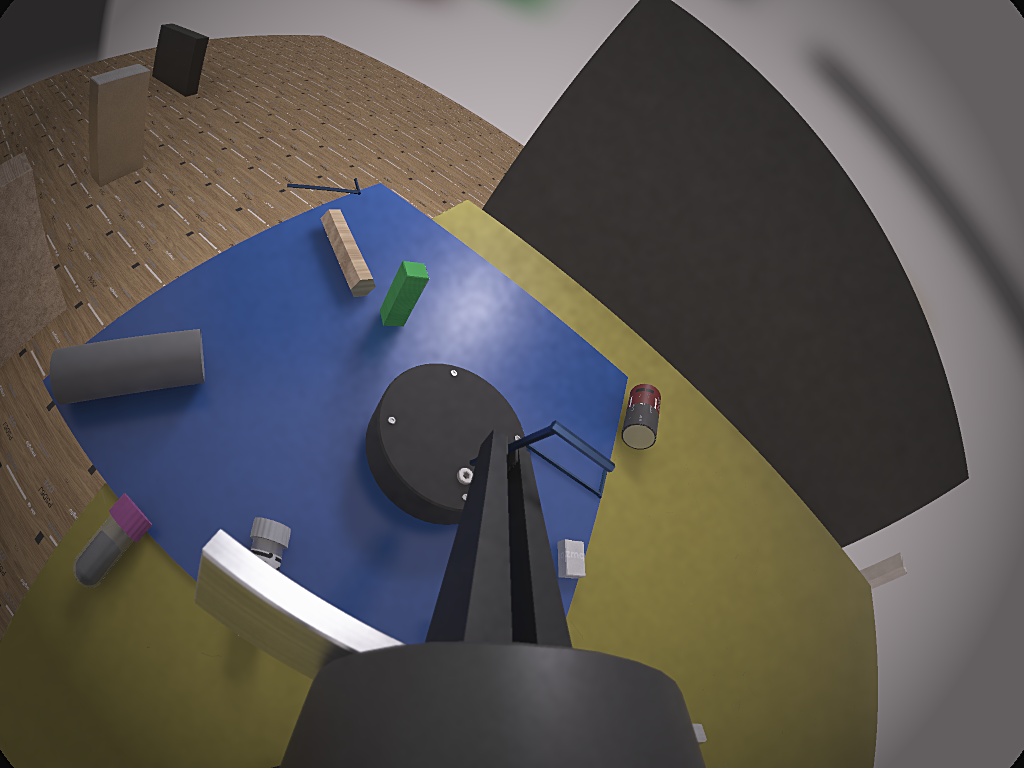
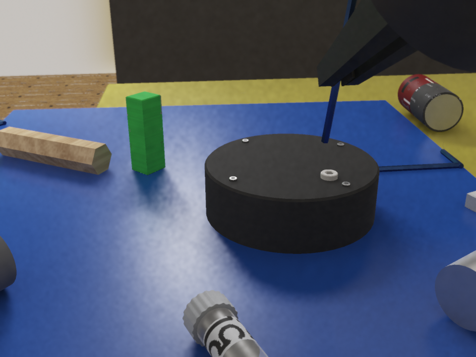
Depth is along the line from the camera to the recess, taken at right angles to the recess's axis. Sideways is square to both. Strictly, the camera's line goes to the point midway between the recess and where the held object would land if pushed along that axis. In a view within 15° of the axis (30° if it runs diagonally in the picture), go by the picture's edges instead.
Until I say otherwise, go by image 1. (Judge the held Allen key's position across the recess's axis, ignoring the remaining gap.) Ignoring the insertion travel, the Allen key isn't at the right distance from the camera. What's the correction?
Move it farther from the camera.
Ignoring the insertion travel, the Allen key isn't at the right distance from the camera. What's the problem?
It's too close to the camera.
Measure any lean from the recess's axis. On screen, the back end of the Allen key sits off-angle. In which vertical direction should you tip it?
Up
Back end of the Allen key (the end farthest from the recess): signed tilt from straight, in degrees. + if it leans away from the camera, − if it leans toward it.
-13.0°
